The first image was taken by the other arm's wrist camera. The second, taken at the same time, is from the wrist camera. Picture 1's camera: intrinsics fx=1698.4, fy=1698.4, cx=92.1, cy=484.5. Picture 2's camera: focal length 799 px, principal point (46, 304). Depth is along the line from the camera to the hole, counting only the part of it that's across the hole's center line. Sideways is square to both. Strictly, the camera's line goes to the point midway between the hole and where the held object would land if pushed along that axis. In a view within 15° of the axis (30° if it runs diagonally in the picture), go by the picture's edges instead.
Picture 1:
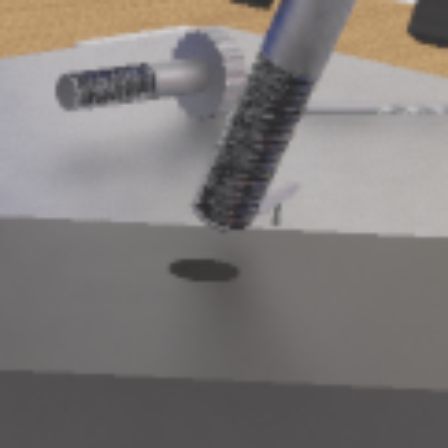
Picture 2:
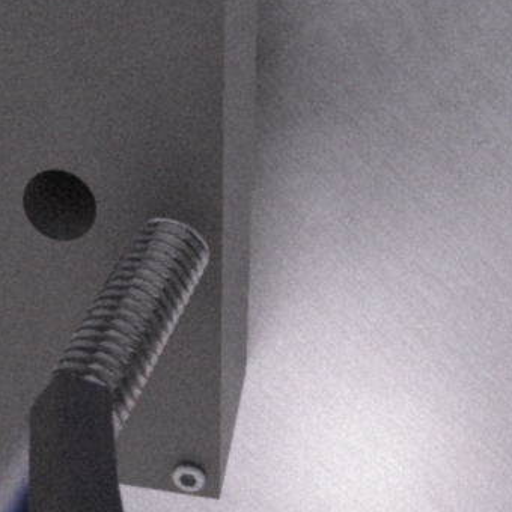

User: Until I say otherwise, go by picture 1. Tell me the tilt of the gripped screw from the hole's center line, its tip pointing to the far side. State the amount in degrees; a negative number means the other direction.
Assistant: 11
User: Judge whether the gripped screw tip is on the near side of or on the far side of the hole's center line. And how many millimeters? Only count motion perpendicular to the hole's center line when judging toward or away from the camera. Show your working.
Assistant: Picture 1: tip at (220, 216), hole at (203, 270)
Picture 2: tip at (173, 244), hole at (59, 206)
Let g be the gap along the axis, d the offset away from picture 1's camera, and s the offset to the right in picture 1
s ≈ 2.1 mm
In picture 1 it looks 9.9 mm out along the axis: 0.95 g + 0.32 d = 9.9
In picture 2 it looks 17.3 mm across the axis (right is positive): 0.83 d + 0.55 s = 17.3
Solving: g = 3.9 mm, d = 19.5 mm
Answer: 19.5 mm to the far side
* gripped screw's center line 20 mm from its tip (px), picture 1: (263, 121)
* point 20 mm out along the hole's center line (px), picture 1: (213, 156)
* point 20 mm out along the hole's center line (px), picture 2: (15, 264)
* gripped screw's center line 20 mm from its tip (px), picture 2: (118, 341)
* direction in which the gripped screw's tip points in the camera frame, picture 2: [0.46, -0.70, 0.54]
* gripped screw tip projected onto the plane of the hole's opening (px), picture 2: (178, 233)
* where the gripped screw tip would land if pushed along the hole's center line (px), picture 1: (218, 237)
